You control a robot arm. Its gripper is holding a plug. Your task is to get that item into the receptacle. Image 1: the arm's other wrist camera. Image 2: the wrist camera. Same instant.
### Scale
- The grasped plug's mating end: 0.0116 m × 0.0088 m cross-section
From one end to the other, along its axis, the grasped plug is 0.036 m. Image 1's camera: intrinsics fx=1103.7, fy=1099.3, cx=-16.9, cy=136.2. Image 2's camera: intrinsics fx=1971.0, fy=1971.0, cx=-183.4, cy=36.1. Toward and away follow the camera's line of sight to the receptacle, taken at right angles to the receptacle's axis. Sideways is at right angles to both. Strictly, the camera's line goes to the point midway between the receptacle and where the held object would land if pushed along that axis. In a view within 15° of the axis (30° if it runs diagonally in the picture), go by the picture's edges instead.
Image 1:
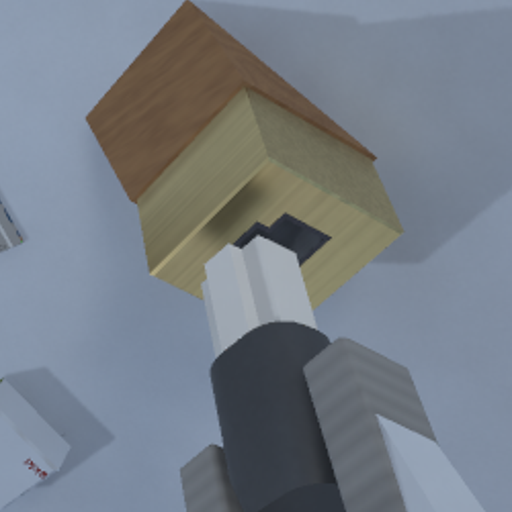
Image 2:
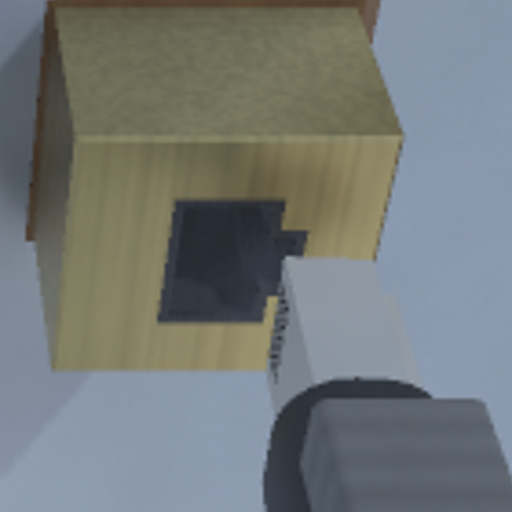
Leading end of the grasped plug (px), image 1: x=247, y=267
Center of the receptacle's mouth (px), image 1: x=275, y=255
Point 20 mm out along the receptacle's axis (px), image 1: x=308, y=362
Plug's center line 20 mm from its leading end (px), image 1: x=277, y=390
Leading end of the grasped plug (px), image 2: x=317, y=314
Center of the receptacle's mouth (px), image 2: x=219, y=262
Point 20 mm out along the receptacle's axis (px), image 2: x=265, y=455
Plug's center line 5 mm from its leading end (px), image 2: x=328, y=358
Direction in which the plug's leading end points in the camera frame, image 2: [0.05, -0.54, 0.84]
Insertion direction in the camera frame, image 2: [0.00, -0.60, 0.80]
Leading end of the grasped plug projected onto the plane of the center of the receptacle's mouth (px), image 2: x=302, y=261
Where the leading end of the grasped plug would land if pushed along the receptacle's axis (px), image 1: x=239, y=237
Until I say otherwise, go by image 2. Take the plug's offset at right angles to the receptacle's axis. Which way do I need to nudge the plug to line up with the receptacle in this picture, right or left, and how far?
Left, 6 mm
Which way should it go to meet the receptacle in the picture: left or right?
Left
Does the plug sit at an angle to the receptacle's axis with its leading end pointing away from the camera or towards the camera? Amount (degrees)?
5° away
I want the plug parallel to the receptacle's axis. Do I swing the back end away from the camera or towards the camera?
Away
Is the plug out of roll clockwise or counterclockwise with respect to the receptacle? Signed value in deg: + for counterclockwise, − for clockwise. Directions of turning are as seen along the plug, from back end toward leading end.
0
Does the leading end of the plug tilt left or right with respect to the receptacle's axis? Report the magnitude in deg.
1° right
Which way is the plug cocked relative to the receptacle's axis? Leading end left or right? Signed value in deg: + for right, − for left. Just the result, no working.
+1
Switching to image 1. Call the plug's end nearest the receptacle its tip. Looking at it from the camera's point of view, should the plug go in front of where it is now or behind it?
behind
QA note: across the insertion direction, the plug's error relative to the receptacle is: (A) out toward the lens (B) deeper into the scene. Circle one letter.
A
